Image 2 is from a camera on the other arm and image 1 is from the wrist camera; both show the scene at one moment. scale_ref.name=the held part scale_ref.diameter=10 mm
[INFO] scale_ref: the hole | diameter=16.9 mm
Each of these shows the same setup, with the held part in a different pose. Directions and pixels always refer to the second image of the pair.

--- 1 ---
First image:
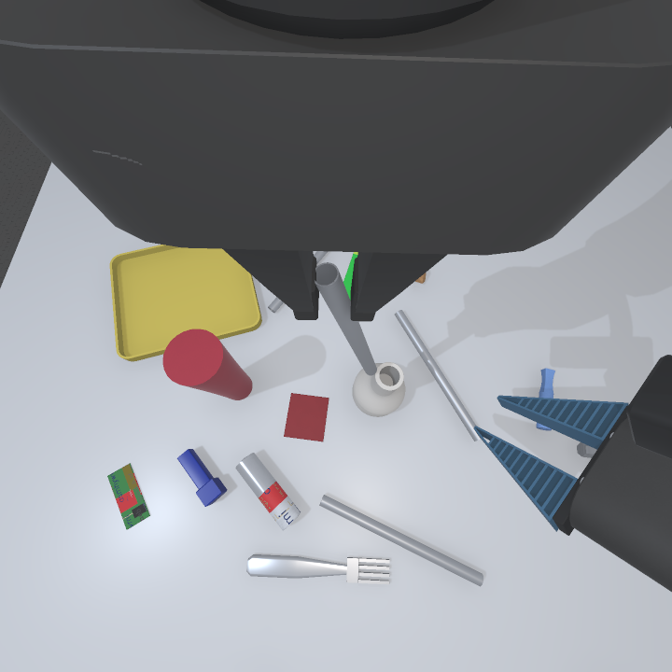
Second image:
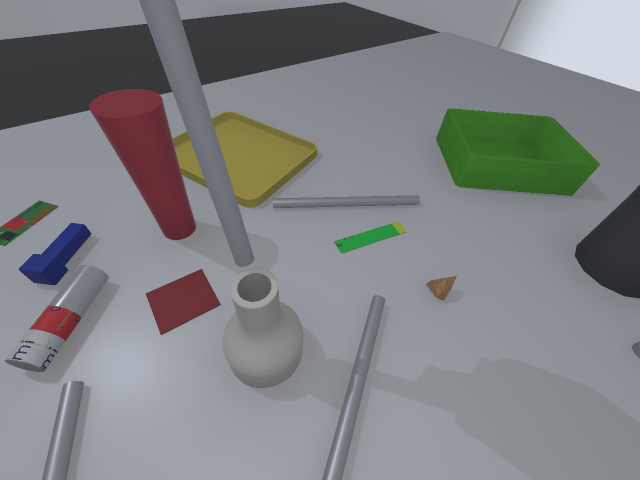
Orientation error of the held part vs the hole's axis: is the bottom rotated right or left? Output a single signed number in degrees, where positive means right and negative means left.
5

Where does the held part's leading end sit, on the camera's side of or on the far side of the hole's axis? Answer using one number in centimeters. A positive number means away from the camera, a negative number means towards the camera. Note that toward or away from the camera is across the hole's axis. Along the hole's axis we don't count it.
1.6

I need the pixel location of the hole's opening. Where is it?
(254, 286)

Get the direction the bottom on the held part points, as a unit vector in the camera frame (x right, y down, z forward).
[0.09, 0.77, 0.63]

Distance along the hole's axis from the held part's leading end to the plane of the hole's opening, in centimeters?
0.3 cm

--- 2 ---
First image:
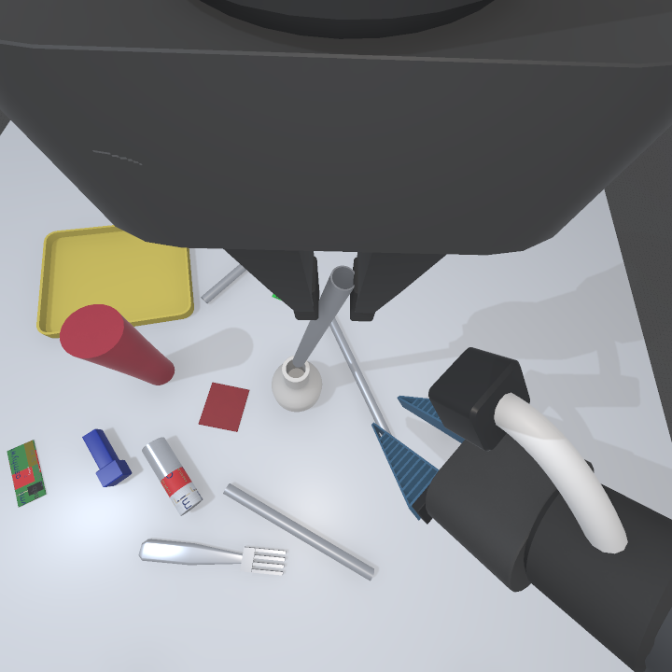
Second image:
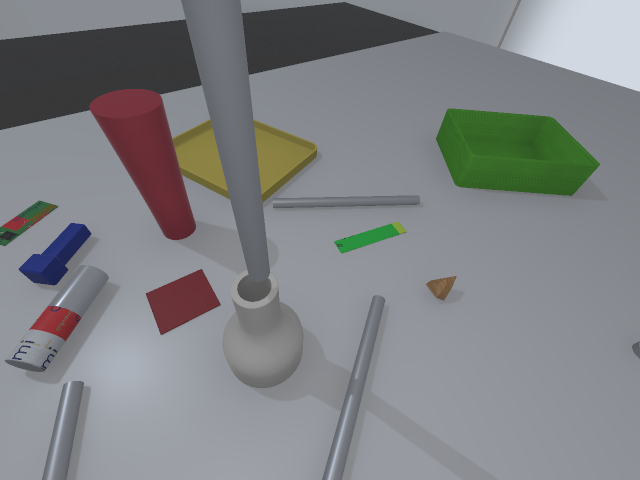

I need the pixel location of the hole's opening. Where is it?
(254, 286)

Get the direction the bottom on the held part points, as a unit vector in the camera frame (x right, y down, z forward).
[-0.09, 0.54, 0.83]

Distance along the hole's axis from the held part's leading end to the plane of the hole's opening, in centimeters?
1.3 cm

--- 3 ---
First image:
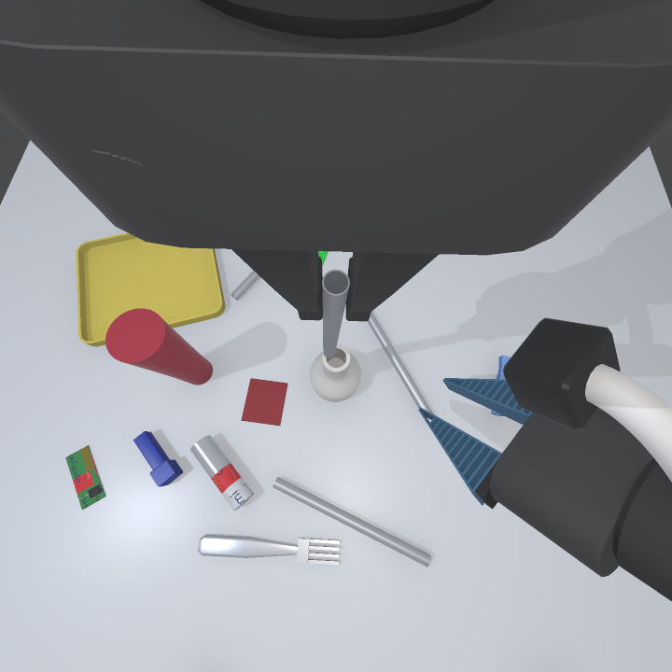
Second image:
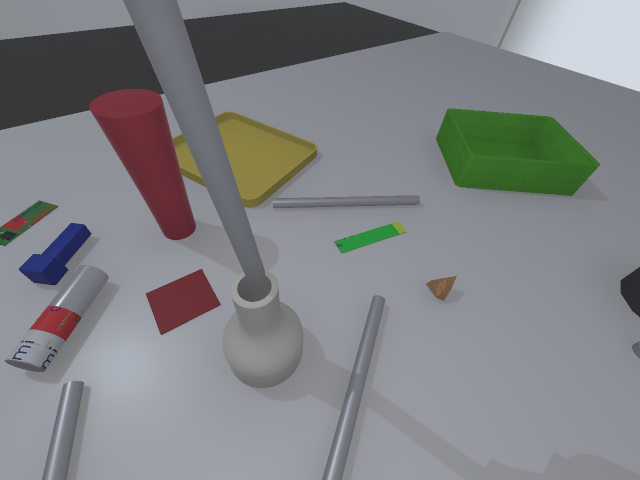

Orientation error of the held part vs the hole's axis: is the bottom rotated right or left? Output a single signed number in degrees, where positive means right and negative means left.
6

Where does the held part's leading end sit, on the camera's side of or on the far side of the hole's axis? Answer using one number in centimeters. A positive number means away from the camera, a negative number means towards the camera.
0.7

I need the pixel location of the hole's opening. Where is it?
(254, 286)

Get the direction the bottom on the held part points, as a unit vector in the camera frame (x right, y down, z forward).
[0.01, 0.58, 0.81]

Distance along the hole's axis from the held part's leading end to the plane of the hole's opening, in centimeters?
0.1 cm
